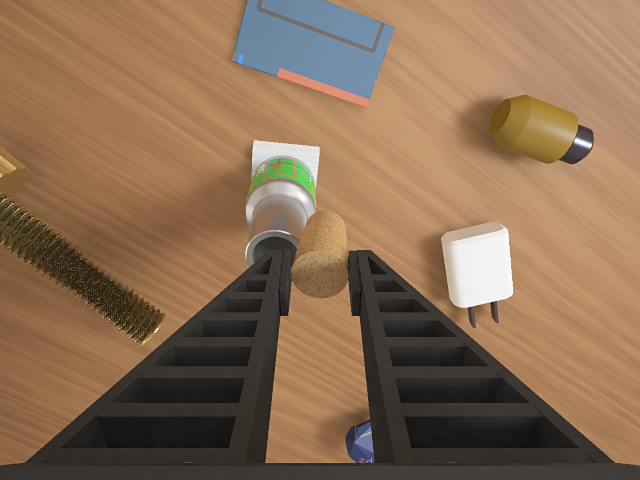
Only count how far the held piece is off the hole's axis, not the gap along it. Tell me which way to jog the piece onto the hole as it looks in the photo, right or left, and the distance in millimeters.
Left, 17.6 millimeters
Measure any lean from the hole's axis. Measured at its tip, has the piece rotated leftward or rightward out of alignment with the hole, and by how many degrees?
Rightward, 6°
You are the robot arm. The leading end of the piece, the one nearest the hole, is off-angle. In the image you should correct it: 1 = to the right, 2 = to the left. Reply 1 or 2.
2
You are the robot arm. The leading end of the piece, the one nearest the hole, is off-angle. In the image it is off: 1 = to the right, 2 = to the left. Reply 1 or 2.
1
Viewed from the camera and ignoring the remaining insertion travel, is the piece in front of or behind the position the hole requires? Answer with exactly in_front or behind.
in_front
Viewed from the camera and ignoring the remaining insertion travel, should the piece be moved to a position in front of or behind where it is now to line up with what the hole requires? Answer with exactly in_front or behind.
behind
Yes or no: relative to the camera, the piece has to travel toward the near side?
No
